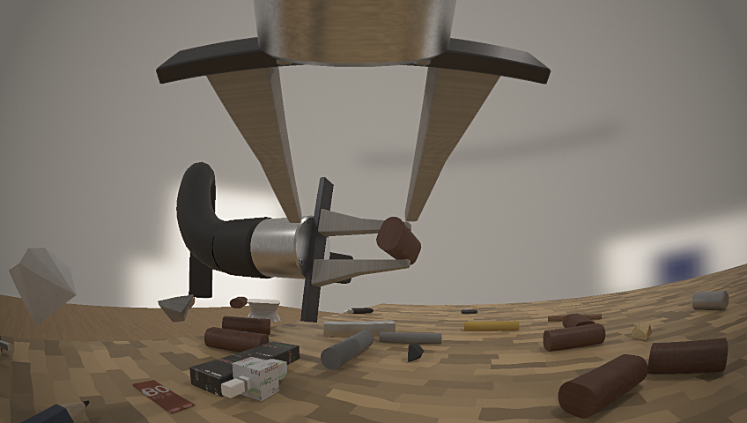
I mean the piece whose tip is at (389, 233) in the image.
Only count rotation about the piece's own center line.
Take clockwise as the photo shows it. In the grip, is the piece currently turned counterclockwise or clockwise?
clockwise
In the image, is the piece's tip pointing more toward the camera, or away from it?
toward
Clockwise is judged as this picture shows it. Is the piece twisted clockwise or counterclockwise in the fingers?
clockwise
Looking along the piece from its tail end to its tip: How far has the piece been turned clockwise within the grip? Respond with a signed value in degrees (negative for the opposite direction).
-21
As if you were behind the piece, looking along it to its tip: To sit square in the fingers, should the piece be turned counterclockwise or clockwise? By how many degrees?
21° clockwise
